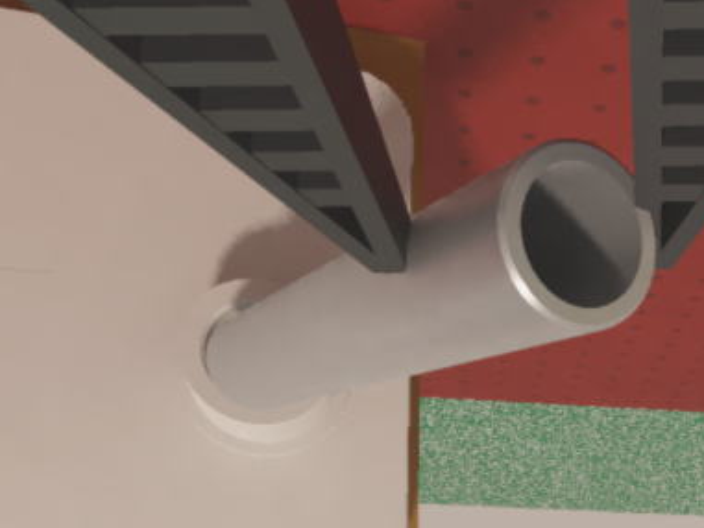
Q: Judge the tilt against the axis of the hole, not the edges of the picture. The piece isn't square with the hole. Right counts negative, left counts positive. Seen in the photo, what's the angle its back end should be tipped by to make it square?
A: 15°

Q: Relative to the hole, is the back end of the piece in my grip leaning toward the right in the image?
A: Yes

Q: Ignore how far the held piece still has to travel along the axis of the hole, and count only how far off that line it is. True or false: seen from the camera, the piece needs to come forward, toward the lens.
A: False

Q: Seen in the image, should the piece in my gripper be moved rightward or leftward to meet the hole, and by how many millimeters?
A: Rightward, 1 mm

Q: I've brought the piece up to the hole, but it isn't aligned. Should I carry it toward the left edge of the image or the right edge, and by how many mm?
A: The right edge, 1 mm

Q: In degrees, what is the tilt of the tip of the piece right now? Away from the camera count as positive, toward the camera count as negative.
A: +14°
